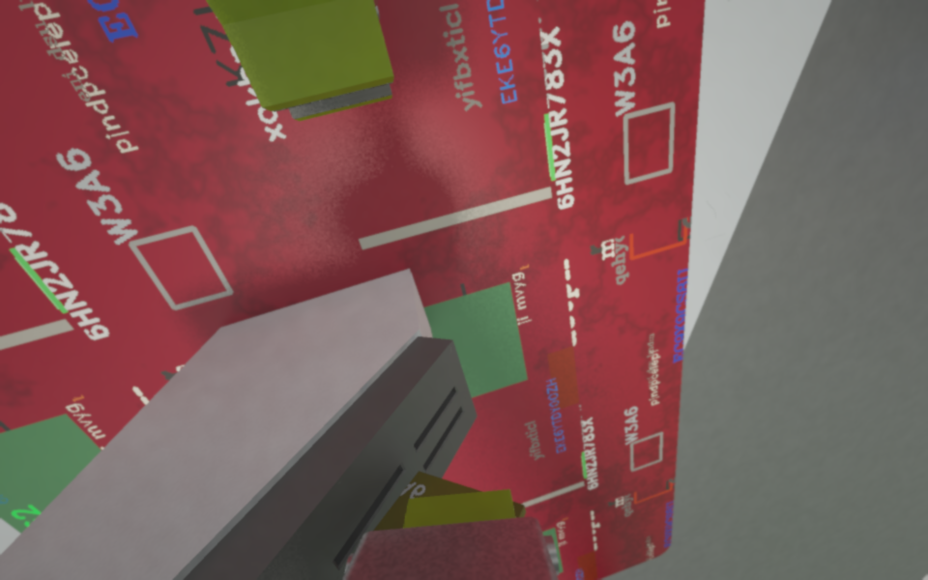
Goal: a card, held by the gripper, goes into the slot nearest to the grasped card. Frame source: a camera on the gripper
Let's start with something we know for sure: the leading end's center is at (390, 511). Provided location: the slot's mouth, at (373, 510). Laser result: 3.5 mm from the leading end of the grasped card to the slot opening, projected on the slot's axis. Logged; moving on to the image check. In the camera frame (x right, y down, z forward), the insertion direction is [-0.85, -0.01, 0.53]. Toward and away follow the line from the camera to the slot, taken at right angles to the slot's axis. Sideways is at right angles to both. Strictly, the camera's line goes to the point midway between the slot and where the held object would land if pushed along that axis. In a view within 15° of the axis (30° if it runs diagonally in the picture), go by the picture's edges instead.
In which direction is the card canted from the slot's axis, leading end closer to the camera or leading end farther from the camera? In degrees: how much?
farther, 3 deg

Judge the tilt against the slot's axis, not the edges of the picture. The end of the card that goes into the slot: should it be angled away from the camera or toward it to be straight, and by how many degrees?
Toward the camera, 3°

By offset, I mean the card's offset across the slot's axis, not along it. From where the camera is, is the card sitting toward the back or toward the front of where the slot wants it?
back

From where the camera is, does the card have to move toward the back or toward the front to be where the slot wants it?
front

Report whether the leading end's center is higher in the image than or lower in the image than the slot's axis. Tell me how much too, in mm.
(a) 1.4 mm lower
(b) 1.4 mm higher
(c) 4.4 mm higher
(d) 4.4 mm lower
b

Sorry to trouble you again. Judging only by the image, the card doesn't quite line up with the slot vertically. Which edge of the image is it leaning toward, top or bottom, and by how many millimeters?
Top, 1.4 mm

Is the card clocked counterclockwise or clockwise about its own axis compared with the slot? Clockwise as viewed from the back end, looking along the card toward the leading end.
clockwise

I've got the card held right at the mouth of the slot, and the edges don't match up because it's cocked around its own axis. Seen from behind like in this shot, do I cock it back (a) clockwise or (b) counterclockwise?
b

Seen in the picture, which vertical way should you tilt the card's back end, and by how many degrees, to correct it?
Down, 2°

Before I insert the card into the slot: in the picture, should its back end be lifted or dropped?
Dropped

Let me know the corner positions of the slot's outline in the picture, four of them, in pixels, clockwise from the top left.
(401, 464), (404, 470), (339, 567), (334, 560)

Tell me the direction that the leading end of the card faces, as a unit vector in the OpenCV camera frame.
[-0.84, 0.05, 0.54]

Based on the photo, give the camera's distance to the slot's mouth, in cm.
10.4 cm

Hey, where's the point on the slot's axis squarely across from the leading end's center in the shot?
(383, 515)

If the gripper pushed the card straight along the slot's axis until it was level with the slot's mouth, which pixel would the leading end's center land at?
(380, 506)

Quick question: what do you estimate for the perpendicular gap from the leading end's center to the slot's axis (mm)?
2.4 mm
